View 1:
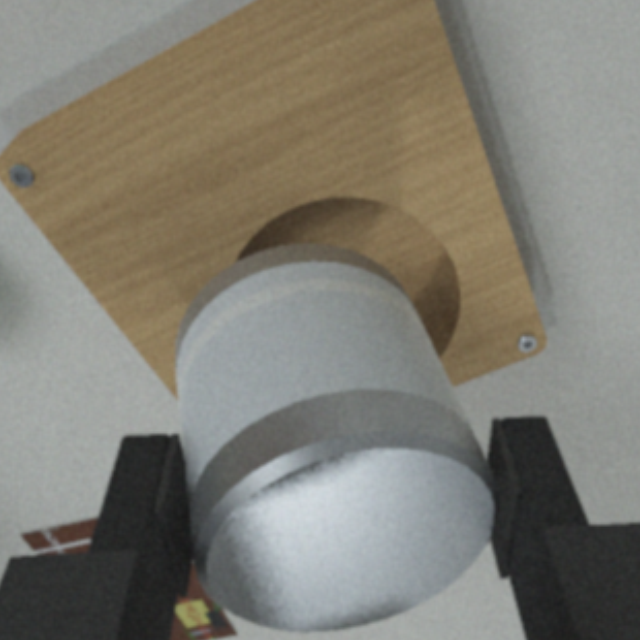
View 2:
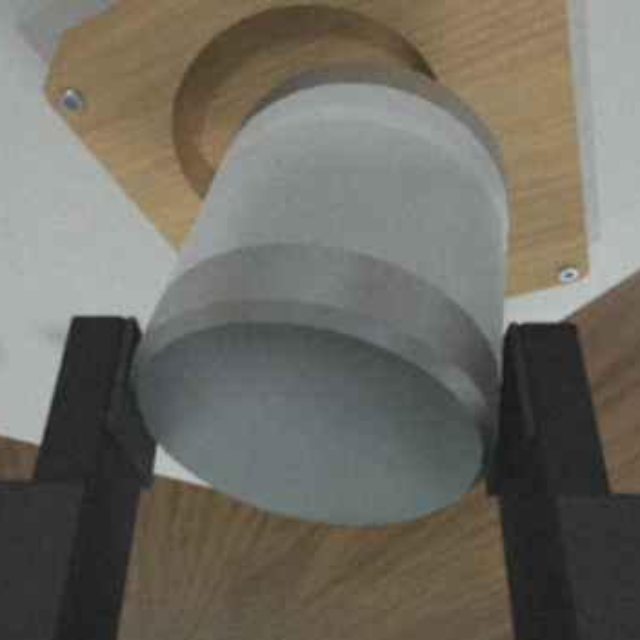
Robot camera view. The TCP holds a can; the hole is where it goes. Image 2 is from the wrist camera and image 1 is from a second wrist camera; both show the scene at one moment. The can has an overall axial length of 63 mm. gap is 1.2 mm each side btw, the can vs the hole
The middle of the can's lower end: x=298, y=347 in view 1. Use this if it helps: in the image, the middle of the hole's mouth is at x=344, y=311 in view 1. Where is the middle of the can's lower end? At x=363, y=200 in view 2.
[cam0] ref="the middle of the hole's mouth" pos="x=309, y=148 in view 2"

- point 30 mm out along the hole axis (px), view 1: x=349, y=378
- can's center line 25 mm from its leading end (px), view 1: x=317, y=416
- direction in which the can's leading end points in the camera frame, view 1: [-0.24, -0.71, 0.66]
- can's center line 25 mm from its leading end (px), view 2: x=343, y=281
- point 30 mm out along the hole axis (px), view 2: x=305, y=247
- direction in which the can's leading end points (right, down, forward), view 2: [0.20, -0.82, 0.54]
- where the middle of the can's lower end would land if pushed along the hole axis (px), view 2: x=362, y=149
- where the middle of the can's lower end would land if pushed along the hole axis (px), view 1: x=299, y=313
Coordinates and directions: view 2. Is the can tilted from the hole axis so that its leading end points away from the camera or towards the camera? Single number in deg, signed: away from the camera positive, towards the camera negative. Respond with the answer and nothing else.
+5.5
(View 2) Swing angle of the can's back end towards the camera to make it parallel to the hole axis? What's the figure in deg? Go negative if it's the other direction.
-5.5
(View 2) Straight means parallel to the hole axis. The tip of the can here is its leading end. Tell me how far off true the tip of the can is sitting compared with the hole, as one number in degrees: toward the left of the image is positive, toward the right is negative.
-9.7°
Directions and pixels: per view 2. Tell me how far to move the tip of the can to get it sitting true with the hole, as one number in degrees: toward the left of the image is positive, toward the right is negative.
9.7°
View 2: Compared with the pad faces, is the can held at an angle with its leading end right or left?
right
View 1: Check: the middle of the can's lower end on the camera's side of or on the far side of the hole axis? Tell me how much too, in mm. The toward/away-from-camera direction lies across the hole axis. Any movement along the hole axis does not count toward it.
0.3 mm to the far side
